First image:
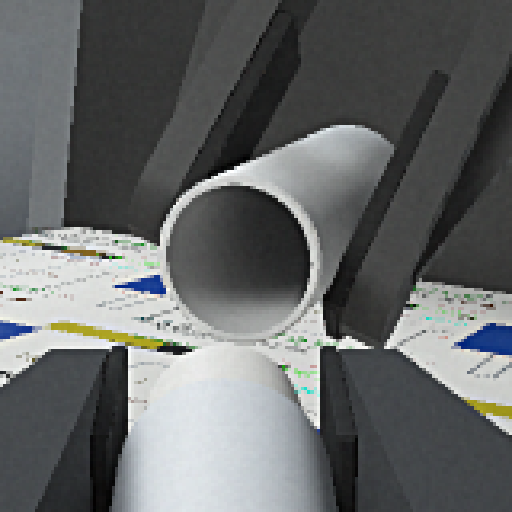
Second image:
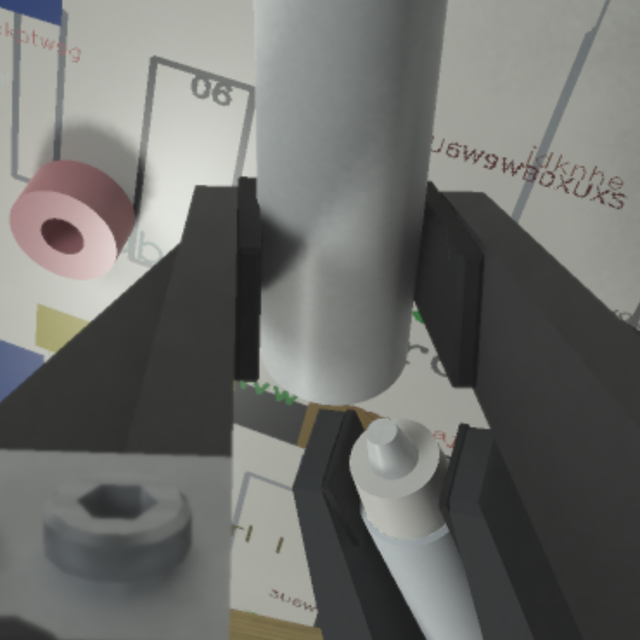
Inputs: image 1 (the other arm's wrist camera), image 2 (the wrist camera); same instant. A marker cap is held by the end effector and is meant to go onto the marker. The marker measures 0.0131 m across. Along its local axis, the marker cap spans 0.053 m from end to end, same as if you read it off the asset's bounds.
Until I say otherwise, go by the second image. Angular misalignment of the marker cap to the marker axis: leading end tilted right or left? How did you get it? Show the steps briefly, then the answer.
Leading end at (333, 346)
30 mm back along its center line: (342, 148)
If it were straight, that would be at (245, 161)
The difference has a component of 93.6 px right
At about 10.41 px/mm, that's 93.6 / 10.41 = 9.0 mm
Its tail end leans asin(9.0 / 30) = 17° that way, so its leading end points left
Answer: Left
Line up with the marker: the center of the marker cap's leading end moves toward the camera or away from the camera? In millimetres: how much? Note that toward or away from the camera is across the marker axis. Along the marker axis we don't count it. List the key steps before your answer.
The second image: leading end at (333, 346), marker at (381, 431)
The first image: leading end at (237, 259), marker at (223, 386)
Let g be the gap along the axis, d the offset away from the second image's camera, and s the offset to the right in the second image
s ≈ -0.9 mm
In the second image it looks 10.6 mm out along the axis: 0.59 g + 0.81 d = 10.6
In the first image it looks 11.8 mm out along the axis: 0.39 g - 0.73 d - 0.55 s = 11.8
Solving: g = 22.6 mm, d = -3.4 mm
Answer: Away, 3.4 mm
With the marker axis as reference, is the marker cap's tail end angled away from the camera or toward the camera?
Toward
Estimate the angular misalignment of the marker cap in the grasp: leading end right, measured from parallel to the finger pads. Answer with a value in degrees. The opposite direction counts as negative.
+2
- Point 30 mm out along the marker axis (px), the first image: (223, 267)
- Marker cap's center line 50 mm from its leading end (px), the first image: (343, 188)
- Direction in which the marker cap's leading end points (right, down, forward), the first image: [-0.29, 0.02, -0.96]
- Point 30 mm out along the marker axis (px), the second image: (311, 281)
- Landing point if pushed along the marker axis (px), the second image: (385, 455)
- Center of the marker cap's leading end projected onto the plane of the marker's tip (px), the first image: (240, 347)
